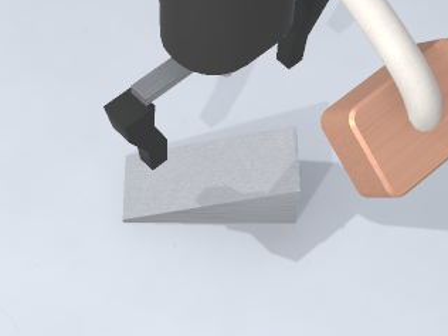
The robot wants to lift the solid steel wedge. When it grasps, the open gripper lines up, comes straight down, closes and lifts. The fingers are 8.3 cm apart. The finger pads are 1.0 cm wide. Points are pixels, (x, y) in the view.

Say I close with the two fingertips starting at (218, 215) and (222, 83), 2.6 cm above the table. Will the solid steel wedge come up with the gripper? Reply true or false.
false
